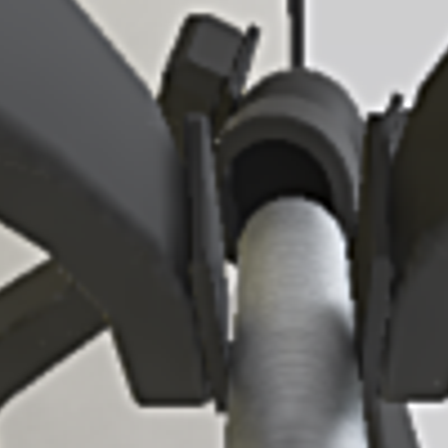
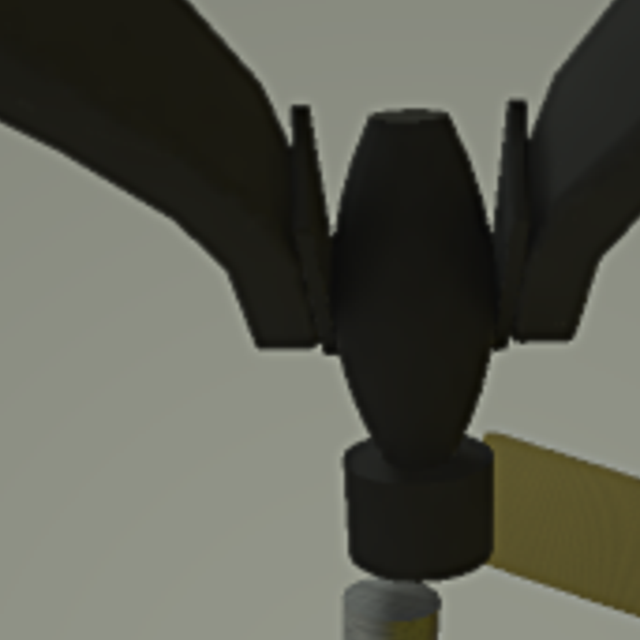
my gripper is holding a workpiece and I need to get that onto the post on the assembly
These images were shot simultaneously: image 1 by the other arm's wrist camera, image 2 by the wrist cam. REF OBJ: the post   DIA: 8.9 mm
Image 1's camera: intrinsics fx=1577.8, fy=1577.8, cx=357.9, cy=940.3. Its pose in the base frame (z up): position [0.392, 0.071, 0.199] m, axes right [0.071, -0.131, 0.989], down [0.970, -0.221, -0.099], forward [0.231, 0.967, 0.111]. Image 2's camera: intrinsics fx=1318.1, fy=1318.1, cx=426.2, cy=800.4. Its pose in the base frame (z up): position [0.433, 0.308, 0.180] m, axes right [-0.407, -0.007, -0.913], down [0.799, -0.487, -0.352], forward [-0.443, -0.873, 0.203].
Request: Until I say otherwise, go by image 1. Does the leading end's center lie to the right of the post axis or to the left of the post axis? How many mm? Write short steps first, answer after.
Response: Leading end at (276, 201), post at (292, 255)
Gap along the axis ≈ 3.4 mm
Pushed straight on, it lands at (276, 211)
Its miss has a component of 14.7 px to the left
Scale that way ≈ 12.02 px/mm
Offset = 14.7 / 12.02 = 1.2 mm
=> 1.2 mm left
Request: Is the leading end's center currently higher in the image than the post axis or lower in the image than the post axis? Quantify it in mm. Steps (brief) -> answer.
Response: Leading end at (276, 201), post at (292, 255)
Gap along the axis ≈ 3.4 mm
Pushed straight on, it lands at (276, 211)
Its miss has a component of 44.2 px toward the top of the picture
Scale that way ≈ 12.77 px/mm
Offset = 44.2 / 12.77 = 3.5 mm
=> 3.5 mm higher
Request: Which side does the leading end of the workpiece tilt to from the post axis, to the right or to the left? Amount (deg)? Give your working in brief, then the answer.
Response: Leading end at (276, 201)
30 mm back along its center line: (302, 134)
If it were straight, that would be at (277, 125)
The difference has a component of 24.9 px to the right
At about 10.08 px/mm, that's 24.9 / 10.08 = 2.5 mm
Its back end leans asin(2.5 / 30) = 5° that way, so its leading end points to the left
=> 5° left
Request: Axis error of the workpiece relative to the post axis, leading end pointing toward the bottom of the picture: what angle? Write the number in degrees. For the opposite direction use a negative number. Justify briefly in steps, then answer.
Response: Leading end at (276, 201)
30 mm back along its center line: (302, 134)
If it were straight, that would be at (277, 125)
The difference has a component of 9.8 px toward the bottom of the picture
At about 11.11 px/mm, that's 9.8 / 11.11 = 0.9 mm
Its back end leans asin(0.9 / 30) = 2° that way, so its leading end points toward the top of the picture
=> -2
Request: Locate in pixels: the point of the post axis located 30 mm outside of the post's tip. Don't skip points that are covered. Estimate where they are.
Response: (291, 171)
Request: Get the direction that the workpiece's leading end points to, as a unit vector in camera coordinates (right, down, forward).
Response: [-0.05, 0.60, -0.80]
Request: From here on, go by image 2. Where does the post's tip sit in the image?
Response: (392, 598)
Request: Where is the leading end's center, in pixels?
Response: (421, 552)
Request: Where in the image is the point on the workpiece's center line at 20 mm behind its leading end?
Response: (414, 328)
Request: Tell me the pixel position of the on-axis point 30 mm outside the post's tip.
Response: (411, 250)
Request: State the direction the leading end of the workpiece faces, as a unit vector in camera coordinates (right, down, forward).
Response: [0.02, 0.82, 0.57]
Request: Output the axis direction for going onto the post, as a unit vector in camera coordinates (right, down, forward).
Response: [-0.06, 0.82, 0.58]
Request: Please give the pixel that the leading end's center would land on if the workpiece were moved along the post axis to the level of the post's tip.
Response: (418, 586)
